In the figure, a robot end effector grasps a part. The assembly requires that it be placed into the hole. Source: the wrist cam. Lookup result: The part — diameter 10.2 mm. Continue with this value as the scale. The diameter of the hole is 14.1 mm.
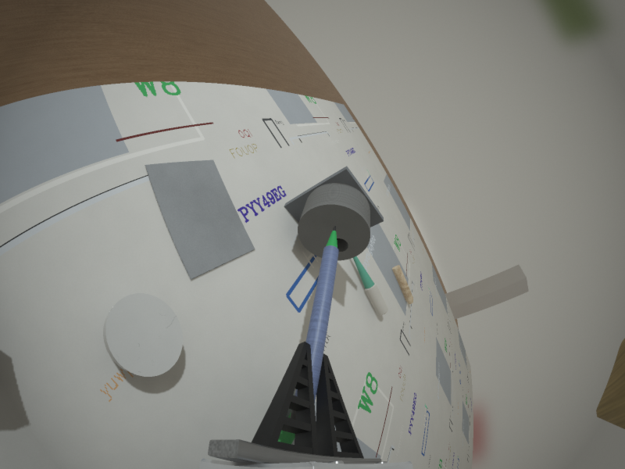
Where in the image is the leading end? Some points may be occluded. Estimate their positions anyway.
(335, 226)

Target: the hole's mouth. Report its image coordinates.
(339, 245)

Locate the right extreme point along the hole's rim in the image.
(348, 246)

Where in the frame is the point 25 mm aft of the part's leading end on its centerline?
(330, 253)

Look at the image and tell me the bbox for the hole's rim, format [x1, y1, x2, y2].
[330, 238, 348, 251]

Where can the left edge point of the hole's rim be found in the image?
(330, 243)

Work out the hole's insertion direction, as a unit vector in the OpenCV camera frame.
[0.17, -0.65, 0.74]

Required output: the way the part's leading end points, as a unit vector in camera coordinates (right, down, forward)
[0.17, -0.74, 0.65]

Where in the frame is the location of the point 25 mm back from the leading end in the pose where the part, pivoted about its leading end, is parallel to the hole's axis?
(330, 250)

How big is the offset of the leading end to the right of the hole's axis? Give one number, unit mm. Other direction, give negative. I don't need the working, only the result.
-5.2

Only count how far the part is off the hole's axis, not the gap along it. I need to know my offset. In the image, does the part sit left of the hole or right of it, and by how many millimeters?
Left of it, 5.2 mm

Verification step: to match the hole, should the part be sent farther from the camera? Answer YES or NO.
YES

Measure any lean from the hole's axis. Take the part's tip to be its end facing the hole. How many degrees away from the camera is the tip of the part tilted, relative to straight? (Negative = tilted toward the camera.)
-7°

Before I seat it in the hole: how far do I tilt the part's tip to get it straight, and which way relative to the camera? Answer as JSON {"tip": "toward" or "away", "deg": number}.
{"tip": "away", "deg": 7}
